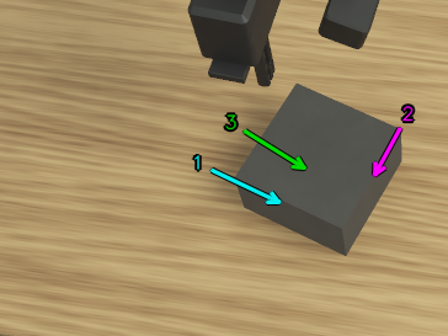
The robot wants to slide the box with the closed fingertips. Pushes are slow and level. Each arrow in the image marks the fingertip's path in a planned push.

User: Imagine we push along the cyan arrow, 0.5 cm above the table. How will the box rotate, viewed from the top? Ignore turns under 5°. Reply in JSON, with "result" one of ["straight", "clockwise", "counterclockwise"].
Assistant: {"result": "counterclockwise"}
